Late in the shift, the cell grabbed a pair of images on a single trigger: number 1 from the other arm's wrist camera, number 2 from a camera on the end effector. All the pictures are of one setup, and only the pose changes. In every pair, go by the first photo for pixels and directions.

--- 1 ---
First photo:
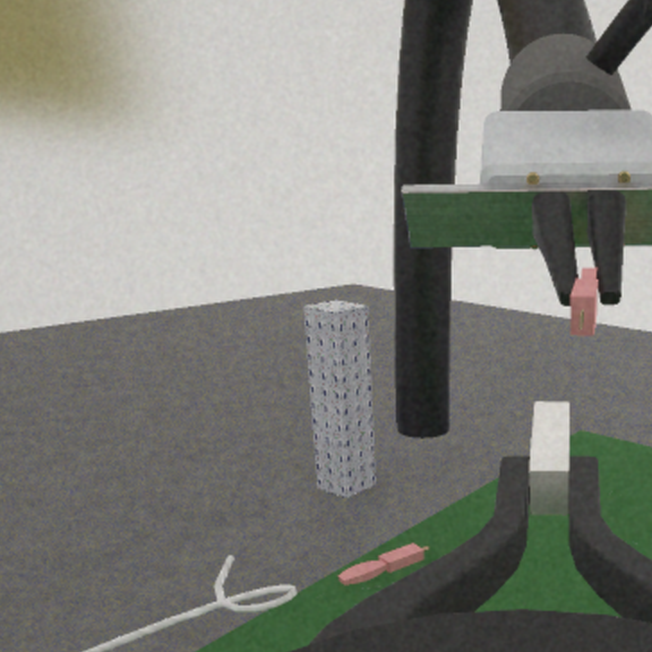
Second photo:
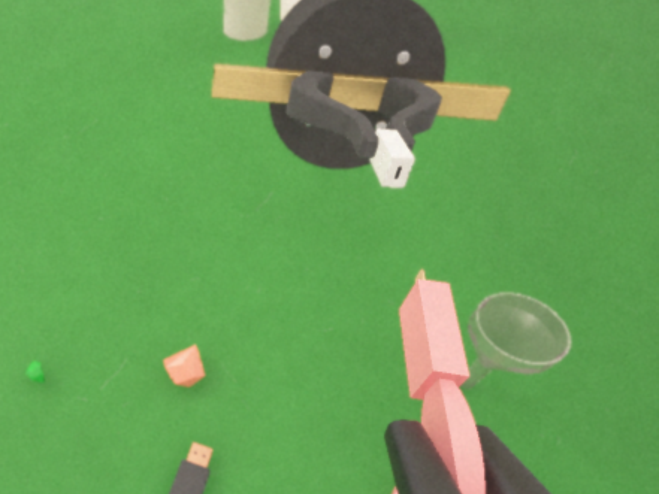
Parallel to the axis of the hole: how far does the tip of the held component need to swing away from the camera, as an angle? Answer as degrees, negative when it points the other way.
11
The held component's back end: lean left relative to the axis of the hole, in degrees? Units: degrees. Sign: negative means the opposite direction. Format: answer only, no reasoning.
-4
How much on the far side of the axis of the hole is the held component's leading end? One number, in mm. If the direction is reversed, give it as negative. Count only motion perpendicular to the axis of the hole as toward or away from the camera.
2
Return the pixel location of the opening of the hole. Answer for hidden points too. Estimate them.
(552, 422)
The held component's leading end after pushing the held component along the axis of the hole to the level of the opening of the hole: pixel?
(583, 432)

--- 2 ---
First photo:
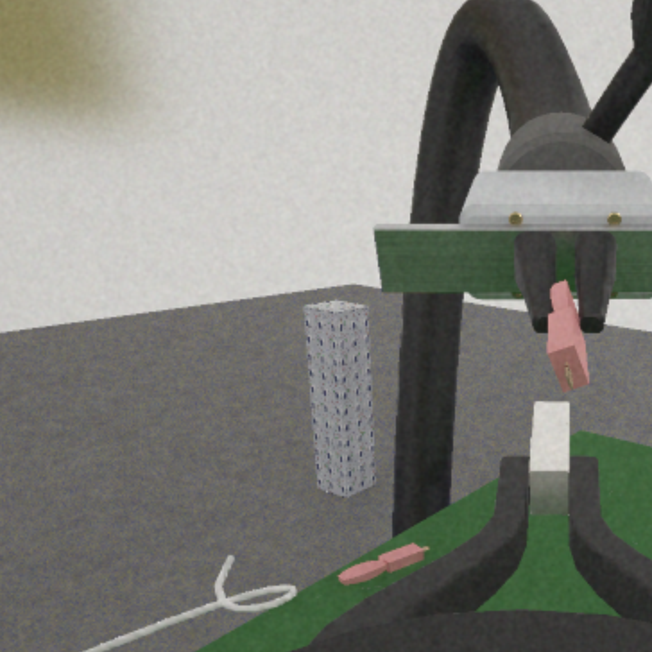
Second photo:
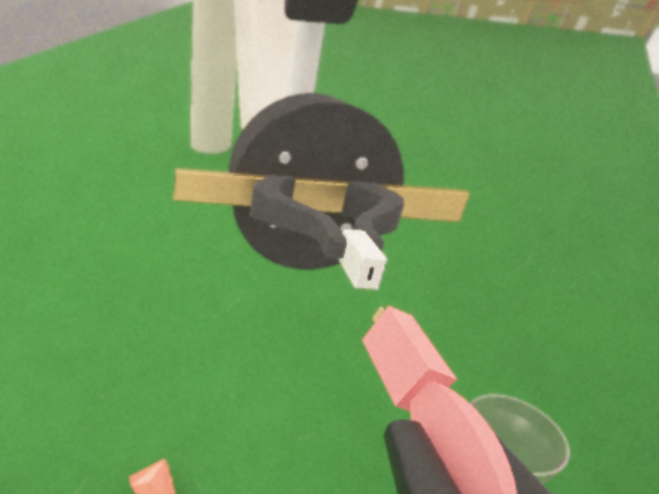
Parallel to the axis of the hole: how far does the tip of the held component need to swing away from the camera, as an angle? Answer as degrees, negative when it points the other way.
2
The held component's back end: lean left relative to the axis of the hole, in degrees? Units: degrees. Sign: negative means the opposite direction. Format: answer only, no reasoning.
1
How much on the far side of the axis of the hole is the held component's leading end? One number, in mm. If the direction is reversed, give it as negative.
2
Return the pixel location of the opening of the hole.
(552, 422)
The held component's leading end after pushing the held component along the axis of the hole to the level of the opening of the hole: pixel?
(568, 431)

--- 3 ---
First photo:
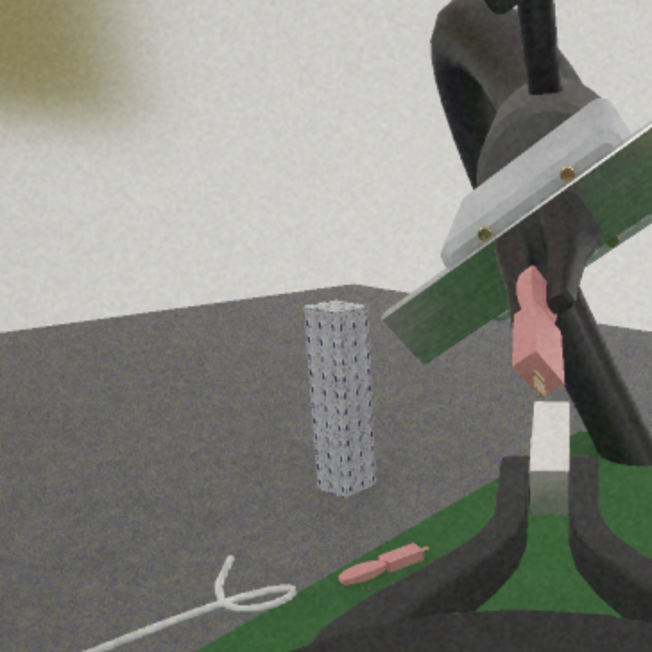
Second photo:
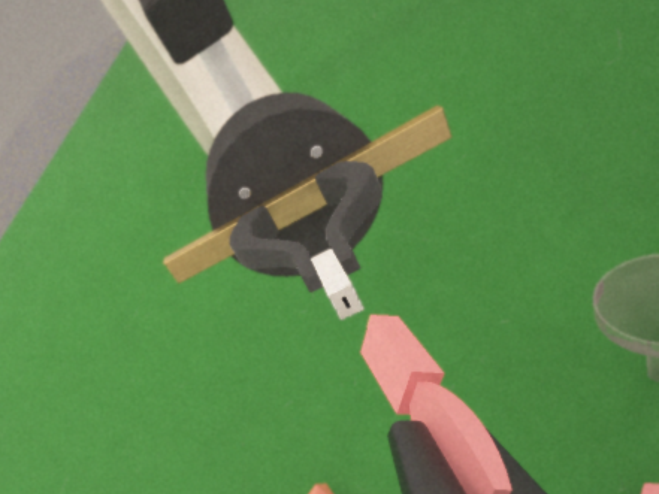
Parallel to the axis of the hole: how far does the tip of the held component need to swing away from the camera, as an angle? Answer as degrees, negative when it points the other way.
-3
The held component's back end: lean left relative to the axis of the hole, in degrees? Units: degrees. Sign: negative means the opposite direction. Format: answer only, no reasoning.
3
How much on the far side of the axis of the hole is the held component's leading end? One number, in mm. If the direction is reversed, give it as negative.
0
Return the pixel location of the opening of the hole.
(552, 422)
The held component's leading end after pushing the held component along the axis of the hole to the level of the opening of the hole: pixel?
(537, 422)

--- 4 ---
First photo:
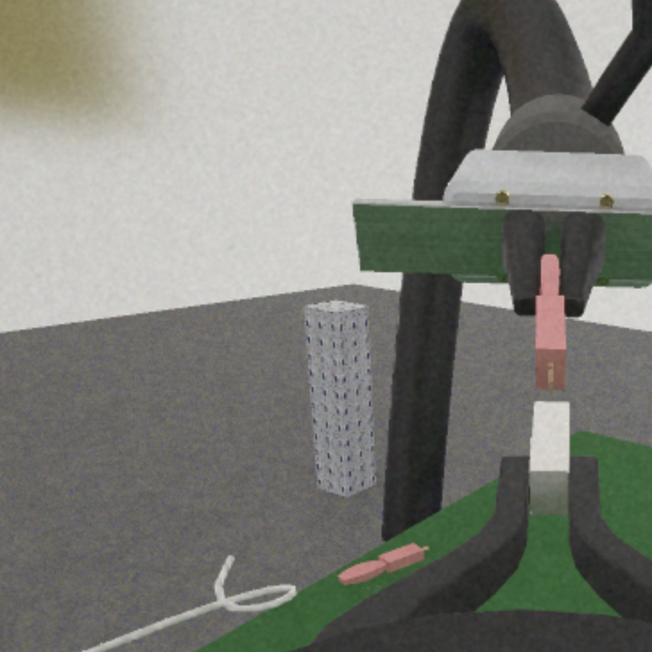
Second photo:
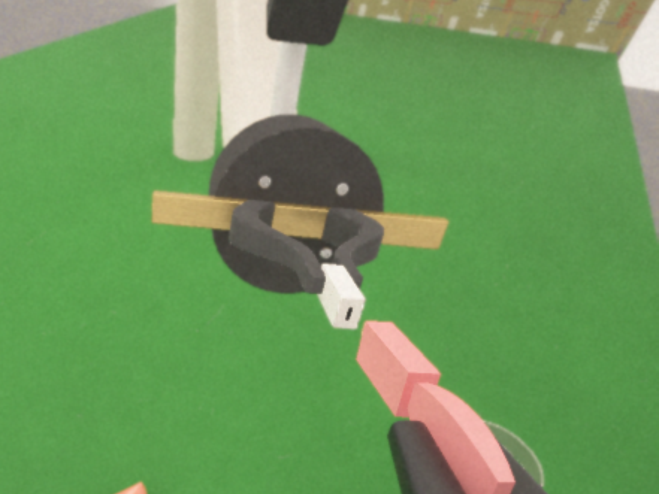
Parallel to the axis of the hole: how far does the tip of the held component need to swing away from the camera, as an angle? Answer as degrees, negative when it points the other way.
-5
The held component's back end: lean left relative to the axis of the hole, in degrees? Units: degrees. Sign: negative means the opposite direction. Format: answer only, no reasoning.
2
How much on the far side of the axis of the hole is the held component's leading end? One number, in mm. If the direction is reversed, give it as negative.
-2
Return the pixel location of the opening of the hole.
(552, 422)
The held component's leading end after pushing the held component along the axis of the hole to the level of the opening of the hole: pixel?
(549, 415)

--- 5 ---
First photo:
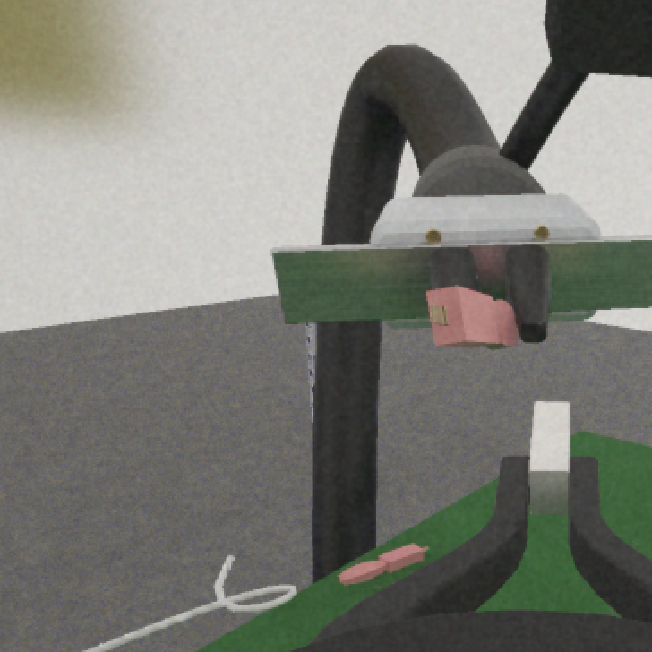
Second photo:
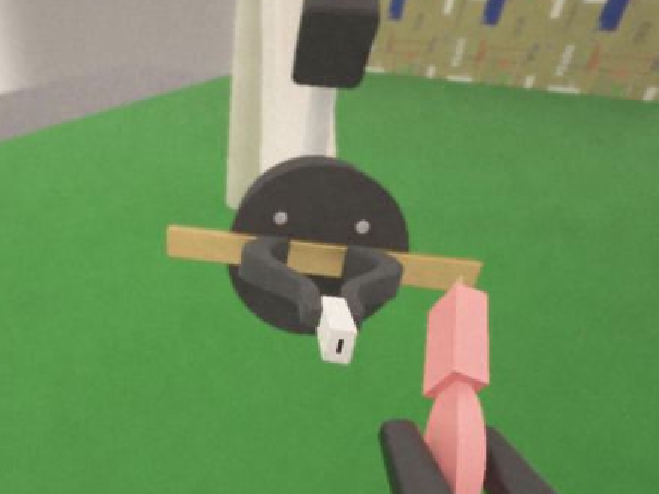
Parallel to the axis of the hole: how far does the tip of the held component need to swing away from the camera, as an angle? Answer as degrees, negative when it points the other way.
25
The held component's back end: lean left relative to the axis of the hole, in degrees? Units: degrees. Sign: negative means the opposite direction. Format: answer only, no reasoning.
-16
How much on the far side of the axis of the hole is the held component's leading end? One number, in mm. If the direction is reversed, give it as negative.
-18
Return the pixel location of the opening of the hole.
(552, 422)
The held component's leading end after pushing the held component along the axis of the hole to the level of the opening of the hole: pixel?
(431, 319)

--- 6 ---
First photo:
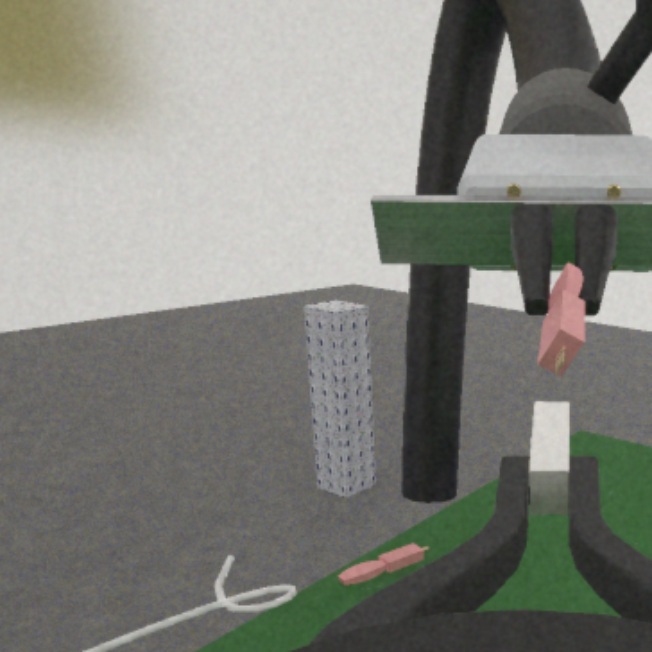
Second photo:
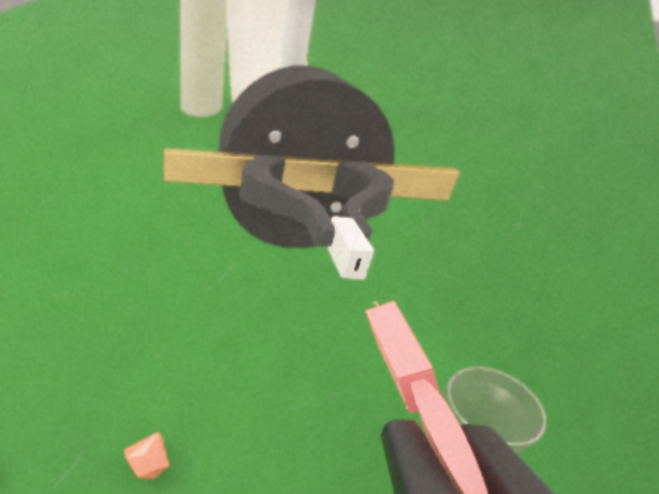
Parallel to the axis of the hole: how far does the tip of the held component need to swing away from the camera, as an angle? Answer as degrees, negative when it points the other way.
0
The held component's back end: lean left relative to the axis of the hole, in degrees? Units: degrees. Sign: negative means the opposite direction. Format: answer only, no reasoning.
-1
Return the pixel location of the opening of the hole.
(552, 422)
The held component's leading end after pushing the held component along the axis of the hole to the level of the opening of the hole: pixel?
(558, 422)
